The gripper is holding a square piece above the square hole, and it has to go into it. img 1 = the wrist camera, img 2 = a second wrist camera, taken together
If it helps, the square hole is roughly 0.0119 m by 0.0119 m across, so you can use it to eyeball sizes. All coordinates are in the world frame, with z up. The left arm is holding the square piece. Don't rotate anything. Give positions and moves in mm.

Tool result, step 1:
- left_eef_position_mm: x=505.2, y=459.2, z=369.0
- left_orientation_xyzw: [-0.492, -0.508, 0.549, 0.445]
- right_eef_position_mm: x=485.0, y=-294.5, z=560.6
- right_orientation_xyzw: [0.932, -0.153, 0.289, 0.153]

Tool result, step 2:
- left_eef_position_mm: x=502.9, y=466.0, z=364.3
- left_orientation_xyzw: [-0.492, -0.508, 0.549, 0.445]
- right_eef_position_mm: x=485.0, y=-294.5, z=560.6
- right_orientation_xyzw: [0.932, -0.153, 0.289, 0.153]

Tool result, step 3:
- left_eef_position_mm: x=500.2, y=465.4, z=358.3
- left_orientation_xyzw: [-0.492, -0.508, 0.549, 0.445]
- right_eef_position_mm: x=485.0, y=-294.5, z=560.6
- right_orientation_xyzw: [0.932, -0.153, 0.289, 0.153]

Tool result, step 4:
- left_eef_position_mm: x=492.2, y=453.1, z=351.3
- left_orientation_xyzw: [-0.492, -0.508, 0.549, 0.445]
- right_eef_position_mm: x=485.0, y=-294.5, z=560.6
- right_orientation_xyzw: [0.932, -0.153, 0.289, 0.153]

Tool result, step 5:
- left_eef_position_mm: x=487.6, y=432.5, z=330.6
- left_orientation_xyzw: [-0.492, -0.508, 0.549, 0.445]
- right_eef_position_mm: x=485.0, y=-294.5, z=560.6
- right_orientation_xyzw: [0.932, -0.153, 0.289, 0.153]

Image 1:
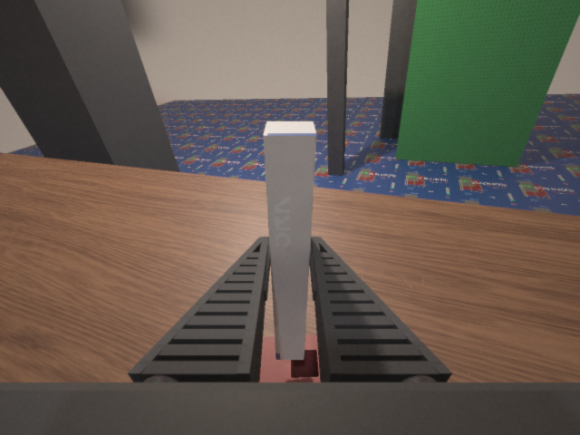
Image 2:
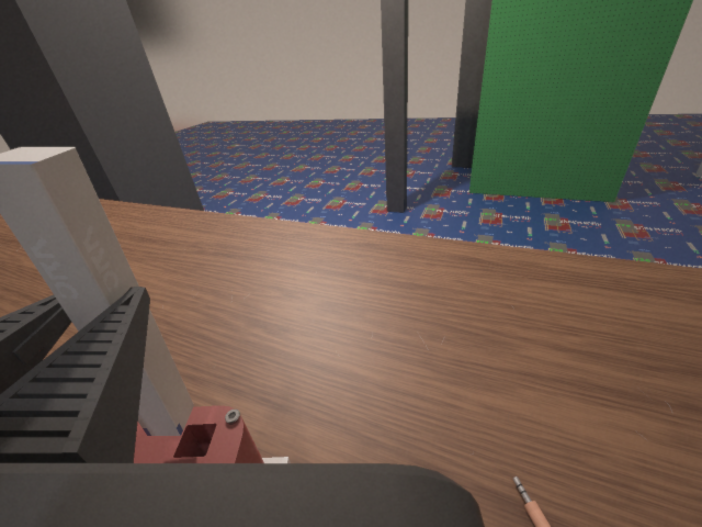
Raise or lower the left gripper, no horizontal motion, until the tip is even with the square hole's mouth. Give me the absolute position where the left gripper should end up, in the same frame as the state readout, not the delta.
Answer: x=487.6, y=432.5, z=319.5
